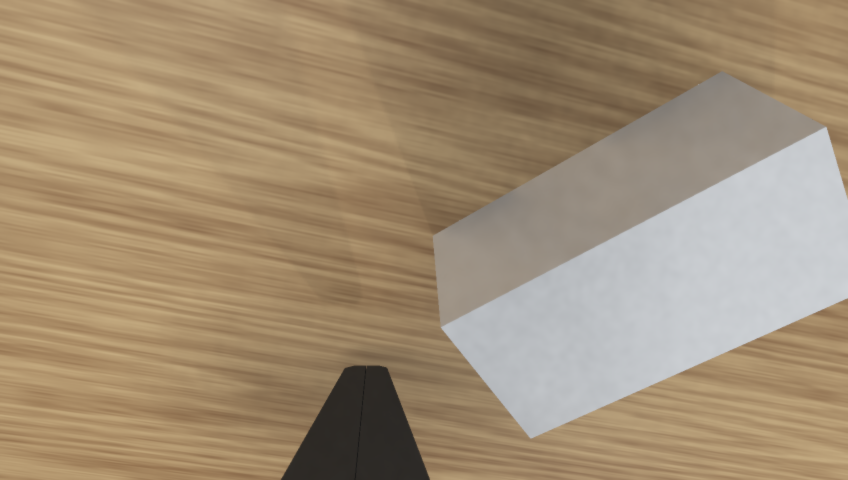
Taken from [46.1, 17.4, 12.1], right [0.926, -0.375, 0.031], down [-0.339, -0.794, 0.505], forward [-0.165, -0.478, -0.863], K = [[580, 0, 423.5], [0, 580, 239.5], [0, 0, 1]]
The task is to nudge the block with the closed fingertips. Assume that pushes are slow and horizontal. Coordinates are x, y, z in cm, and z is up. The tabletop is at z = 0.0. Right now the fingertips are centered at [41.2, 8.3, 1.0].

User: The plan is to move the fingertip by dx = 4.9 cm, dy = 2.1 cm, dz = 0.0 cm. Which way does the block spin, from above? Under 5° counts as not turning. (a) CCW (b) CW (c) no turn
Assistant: b
